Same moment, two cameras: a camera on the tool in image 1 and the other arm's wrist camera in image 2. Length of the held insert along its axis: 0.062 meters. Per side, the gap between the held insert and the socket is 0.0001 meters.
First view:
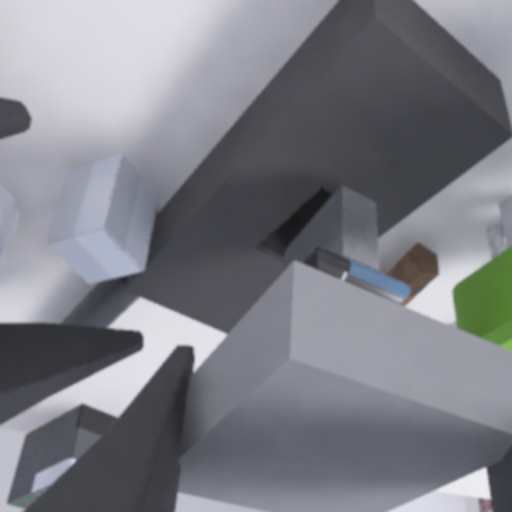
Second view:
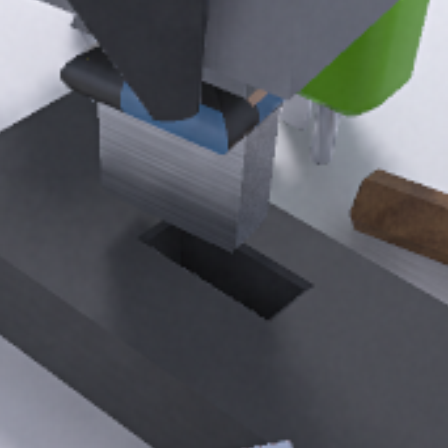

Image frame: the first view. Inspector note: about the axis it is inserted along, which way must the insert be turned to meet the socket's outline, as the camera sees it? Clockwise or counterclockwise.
clockwise

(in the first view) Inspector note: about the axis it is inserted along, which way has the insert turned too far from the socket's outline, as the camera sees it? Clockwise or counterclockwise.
counterclockwise

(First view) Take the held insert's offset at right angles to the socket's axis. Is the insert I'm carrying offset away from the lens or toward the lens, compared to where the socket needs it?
It's offset toward the lens.

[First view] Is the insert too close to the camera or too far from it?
Too close

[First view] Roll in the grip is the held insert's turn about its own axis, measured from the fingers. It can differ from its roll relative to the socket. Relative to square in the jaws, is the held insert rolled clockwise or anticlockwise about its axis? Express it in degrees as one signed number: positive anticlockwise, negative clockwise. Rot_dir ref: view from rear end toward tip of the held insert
-29

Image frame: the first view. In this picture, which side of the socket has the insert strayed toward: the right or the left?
It has strayed toward the right.

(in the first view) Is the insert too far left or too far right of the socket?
right

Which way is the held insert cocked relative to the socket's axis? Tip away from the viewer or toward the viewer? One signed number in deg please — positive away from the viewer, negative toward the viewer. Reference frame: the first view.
1

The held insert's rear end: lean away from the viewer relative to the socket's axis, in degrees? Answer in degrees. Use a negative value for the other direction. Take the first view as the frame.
-1
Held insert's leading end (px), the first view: [328, 225]
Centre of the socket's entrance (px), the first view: [304, 229]
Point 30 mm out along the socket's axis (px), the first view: [301, 325]
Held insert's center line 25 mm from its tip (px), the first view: [327, 307]
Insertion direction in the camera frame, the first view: [0.02, -0.84, 0.54]
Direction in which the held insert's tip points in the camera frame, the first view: [0.02, -0.84, 0.55]
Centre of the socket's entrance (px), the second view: [224, 261]
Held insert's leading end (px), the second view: [182, 207]
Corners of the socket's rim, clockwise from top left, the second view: [144, 238], [183, 211], [306, 285], [268, 316]
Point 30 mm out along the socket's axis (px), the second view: [240, 98]
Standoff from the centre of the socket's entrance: 6 mm
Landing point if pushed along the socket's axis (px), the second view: [181, 234]
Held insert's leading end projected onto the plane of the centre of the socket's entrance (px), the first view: [328, 208]

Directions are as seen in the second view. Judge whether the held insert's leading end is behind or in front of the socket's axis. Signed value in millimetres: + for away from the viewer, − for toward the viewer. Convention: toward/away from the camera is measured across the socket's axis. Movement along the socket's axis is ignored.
6

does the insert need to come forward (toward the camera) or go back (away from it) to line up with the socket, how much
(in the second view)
forward, 6 mm
